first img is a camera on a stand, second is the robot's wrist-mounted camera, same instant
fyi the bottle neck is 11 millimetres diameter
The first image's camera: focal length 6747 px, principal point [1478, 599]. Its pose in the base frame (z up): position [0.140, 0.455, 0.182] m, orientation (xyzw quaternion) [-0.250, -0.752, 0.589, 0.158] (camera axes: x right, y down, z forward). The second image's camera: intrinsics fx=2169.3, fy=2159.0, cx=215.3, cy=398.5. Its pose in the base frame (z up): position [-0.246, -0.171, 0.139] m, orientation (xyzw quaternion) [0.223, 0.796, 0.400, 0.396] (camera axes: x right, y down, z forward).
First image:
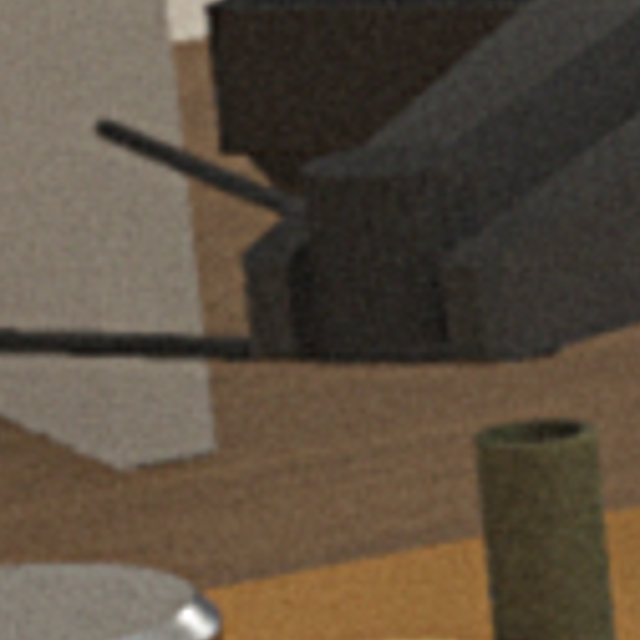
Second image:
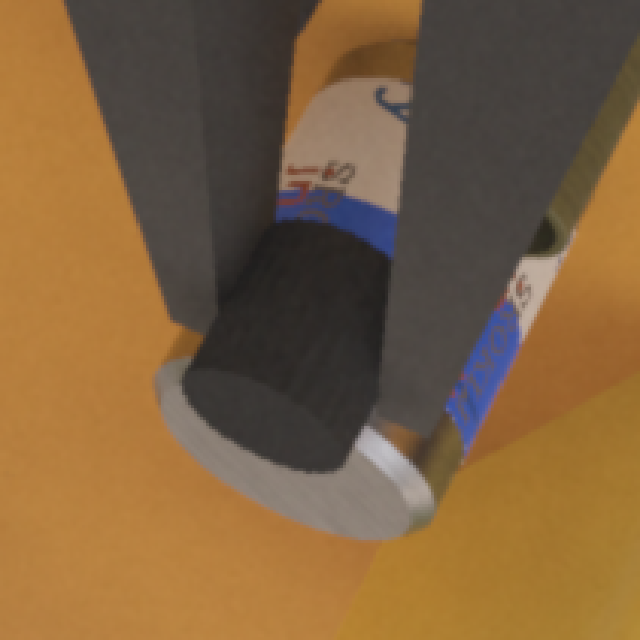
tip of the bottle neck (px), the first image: [534, 432]
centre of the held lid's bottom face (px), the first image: [404, 331]
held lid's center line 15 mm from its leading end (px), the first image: [388, 165]
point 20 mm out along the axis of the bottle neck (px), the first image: [513, 213]
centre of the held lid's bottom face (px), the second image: [343, 273]
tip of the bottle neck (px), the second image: [506, 220]
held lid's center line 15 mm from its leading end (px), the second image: [264, 417]
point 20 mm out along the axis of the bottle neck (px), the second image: [407, 412]
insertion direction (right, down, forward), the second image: [0.45, -0.81, 0.37]
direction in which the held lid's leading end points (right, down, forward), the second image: [0.45, -0.81, 0.37]
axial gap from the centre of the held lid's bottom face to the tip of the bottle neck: 9.8 mm
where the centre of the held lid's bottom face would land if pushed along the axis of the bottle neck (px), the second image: [392, 184]
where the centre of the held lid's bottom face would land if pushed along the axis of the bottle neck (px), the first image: [415, 437]
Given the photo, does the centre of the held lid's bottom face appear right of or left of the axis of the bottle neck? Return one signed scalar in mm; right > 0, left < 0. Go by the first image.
-10.5
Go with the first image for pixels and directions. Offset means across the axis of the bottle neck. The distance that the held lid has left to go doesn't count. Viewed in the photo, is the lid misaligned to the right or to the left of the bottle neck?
Left
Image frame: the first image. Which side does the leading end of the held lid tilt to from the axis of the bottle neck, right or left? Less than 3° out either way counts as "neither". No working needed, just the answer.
neither
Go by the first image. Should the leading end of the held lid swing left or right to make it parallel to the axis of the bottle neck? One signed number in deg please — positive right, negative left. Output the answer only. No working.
0
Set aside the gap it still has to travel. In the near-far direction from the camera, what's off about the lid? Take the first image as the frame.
It's too far from the camera.
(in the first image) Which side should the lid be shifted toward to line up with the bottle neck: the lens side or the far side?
the lens side
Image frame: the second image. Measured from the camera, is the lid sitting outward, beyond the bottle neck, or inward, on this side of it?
Outward
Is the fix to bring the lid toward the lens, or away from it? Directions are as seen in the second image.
Toward the lens, 3.6 mm.
